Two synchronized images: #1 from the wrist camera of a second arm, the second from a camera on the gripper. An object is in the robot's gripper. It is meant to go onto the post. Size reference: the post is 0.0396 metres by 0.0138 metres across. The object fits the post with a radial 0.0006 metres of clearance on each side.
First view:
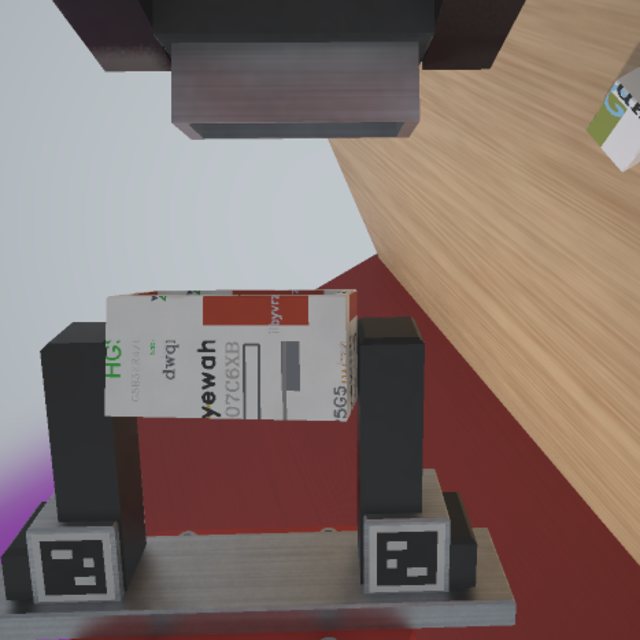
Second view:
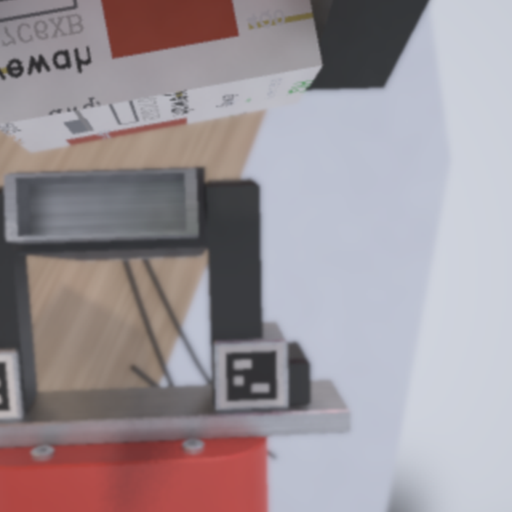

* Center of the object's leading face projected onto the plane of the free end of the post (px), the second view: [161, 110]
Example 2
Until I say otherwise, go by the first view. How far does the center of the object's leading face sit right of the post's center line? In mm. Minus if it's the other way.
-11.1
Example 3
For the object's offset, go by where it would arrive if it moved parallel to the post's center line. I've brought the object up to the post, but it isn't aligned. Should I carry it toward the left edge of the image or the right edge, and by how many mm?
The right edge, 11.1 mm
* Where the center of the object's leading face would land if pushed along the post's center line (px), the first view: [238, 151]
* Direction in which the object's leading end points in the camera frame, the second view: [-0.03, 0.00, 1.00]
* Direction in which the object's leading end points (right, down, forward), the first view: [-0.01, -1.00, 0.06]
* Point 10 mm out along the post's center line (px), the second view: [94, 199]
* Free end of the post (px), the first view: [298, 130]
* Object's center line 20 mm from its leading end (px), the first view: [238, 394]
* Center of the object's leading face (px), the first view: [238, 292]
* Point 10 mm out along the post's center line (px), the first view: [299, 189]
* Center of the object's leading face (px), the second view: [154, 71]
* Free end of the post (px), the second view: [101, 204]
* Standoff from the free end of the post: 28.4 mm
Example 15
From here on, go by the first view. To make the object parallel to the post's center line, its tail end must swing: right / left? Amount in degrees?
0°
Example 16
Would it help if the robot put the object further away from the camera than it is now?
No
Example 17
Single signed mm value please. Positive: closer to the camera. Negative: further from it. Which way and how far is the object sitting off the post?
-20.3
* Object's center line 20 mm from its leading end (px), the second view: [147, 30]
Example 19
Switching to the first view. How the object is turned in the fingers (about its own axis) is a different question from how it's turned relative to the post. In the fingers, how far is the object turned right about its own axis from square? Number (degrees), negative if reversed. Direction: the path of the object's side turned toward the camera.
-9
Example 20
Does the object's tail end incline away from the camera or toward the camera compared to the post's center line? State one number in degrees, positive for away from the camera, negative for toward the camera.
0
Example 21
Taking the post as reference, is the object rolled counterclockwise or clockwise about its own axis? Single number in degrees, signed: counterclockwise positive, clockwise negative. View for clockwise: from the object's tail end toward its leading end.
9
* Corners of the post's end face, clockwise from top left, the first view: [171, 122], [420, 120], [408, 137], [191, 139]
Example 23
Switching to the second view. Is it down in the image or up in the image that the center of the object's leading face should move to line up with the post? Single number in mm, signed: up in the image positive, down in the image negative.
-19.5
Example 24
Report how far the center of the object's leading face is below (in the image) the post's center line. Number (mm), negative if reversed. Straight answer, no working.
-19.5
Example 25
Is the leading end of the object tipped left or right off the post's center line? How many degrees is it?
0°
